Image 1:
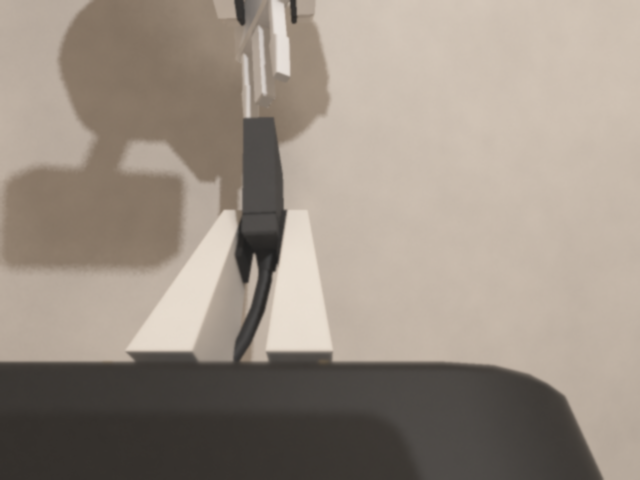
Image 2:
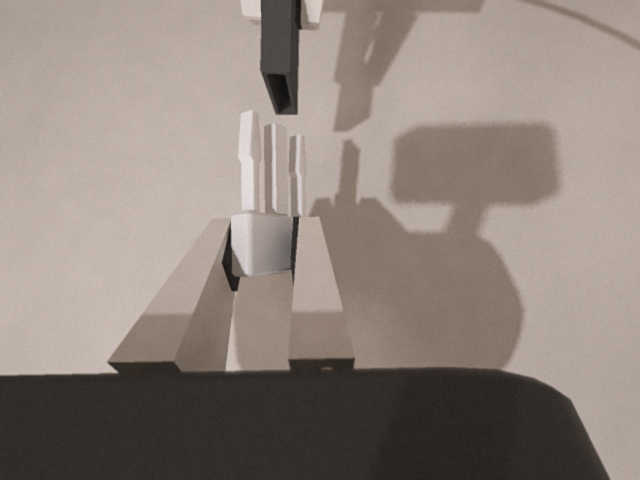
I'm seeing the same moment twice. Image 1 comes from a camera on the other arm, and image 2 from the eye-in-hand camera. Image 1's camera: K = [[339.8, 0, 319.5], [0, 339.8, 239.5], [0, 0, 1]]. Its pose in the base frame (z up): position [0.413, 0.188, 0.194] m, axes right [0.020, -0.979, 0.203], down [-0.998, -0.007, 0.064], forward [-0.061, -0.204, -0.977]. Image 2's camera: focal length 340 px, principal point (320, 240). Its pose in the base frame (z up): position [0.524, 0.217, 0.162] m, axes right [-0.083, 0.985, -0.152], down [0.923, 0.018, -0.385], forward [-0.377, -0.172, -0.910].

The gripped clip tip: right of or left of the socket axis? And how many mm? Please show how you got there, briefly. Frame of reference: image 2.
Tip at (275, 126), socket at (281, 96)
Gap along the axis ≈ 12.9 mm
Pushed straight in, it lands at (276, 86)
Its miss has a component of 5.4 px left
Scale that way ≈ 3.04 px/mm
Offset = 5.4 / 3.04 = 1.8 mm
So: Left, 1.8 mm

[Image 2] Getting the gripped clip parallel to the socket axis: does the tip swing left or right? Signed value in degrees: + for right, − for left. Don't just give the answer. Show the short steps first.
Tip at (275, 126)
30 mm back along its center line: (276, 219)
If it were straight, that would be at (273, 219)
The difference has a component of 3.4 px right
At about 3.17 px/mm, that's 3.4 / 3.17 = 1.1 mm
Its back end leans asin(1.1 / 30) = 2° that way, so its tip points left
So: 2

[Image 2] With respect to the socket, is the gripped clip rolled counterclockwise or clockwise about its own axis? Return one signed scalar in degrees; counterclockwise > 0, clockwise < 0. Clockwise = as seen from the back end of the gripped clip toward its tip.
31

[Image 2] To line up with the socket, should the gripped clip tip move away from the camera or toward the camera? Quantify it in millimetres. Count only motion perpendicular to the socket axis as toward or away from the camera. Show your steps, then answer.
Image 2: tip at (275, 126), socket at (281, 96)
Image 1: tip at (265, 101), socket at (266, 149)
Let g be the gap along the axis, d the offset away from image 2's camera, and s the offset to the right in image 2
s ≈ -1.8 mm
In image 2 it looks 8.9 mm out along the axis: 0.92 g + 0.39 d = 8.9
In image 1 it looks 15.0 mm out along the axis: 0.84 g - 0.53 d - 0.13 s = 15.0
Solving: g = 12.9 mm, d = -7.5 mm
So: Away, 7.5 mm

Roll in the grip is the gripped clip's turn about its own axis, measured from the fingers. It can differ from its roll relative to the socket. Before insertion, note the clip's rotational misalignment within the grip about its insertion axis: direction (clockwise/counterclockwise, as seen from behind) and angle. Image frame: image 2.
Counterclockwise, 31°

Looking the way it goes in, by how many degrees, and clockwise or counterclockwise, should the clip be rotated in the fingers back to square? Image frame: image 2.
It should be rotated 31° clockwise back to square.

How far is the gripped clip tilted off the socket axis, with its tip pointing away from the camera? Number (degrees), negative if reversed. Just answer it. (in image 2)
2

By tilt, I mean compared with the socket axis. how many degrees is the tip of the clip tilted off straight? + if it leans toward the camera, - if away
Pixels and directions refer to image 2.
-2°
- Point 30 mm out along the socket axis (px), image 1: (265, 77)
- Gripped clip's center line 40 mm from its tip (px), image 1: (259, 8)
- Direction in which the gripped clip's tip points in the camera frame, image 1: [0.10, 0.96, -0.28]
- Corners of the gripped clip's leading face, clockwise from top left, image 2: (239, 113), (251, 110), (304, 136), (294, 139)
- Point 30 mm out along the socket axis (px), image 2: (279, 183)
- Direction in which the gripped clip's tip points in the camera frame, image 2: [-0.02, -1.00, 0.04]
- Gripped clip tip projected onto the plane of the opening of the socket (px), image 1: (265, 135)
